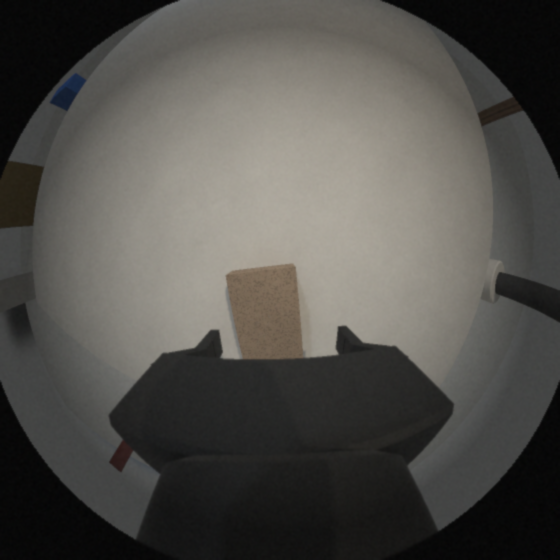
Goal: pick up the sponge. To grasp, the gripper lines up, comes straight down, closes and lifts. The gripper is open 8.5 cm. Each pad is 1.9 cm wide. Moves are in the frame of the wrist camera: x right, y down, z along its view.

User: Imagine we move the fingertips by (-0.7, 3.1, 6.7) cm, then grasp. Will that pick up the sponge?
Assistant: Yes.

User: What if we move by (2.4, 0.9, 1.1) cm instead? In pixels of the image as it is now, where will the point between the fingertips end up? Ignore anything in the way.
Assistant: (309, 347)

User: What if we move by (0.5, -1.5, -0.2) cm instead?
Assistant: (286, 322)
